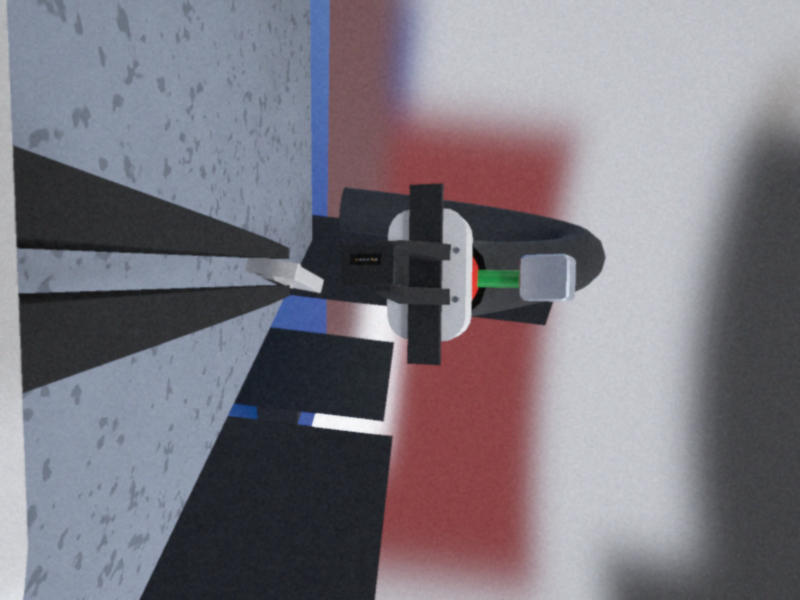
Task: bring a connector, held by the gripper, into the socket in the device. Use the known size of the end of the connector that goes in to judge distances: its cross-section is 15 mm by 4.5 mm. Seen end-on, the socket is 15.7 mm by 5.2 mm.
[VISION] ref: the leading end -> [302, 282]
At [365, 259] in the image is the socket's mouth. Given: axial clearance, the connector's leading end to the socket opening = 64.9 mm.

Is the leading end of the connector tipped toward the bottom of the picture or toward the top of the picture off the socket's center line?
down
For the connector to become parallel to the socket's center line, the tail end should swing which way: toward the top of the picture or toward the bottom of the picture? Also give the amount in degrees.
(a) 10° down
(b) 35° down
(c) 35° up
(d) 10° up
a
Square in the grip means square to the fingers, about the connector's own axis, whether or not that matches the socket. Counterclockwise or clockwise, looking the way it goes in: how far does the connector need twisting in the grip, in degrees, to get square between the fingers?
counterclockwise, 9 degrees
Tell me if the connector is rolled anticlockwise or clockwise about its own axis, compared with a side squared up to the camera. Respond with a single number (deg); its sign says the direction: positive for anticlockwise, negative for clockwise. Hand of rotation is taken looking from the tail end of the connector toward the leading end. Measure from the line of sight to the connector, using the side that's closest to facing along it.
15
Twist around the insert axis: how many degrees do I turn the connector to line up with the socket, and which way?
9°, counterclockwise
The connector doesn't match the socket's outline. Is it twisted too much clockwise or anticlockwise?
clockwise
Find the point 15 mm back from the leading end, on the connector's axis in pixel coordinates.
[283, 273]
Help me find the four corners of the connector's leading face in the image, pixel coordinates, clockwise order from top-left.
[284, 273], [323, 280], [320, 292], [281, 285]
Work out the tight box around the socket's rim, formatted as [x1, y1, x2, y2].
[349, 253, 381, 264]
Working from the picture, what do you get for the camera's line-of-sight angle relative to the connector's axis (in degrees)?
26°
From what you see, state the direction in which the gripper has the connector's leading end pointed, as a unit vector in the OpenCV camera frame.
[0.21, 0.17, 0.96]
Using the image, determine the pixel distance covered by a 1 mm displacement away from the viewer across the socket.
2.0
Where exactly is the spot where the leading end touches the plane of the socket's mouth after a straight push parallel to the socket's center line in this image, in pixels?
[364, 286]
